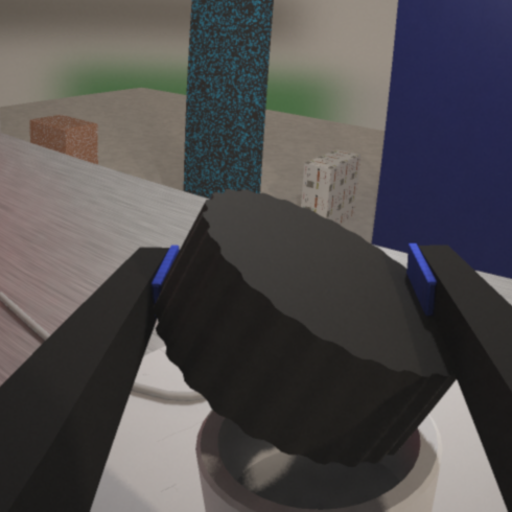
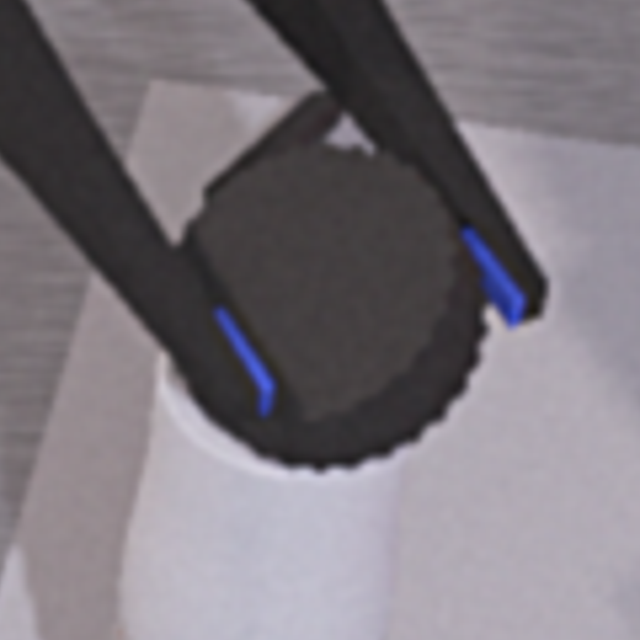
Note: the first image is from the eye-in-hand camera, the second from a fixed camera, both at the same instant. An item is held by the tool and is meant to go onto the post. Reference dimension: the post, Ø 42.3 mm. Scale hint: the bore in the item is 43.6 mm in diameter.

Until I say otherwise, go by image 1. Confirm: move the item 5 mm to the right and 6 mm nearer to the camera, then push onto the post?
Not yet. Tilt the item's tail end 29° to the left, pivoting on its leading end. Then make that move, and slide it straight on.
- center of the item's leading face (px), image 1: (288, 356)
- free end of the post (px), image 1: (319, 436)
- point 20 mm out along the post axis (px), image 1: (320, 341)
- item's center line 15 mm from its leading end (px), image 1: (333, 288)
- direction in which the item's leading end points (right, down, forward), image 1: [-0.49, 0.86, 0.16]
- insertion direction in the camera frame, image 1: [0.00, 0.98, 0.20]
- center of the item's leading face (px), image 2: (343, 332)
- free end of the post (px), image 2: (289, 373)
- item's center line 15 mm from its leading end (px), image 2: (311, 289)
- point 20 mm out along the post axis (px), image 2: (302, 288)
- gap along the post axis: 13 mm
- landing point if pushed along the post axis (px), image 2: (333, 388)
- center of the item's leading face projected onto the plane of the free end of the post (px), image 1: (289, 416)
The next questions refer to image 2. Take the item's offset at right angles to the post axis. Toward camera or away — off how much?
2 mm toward the camera.
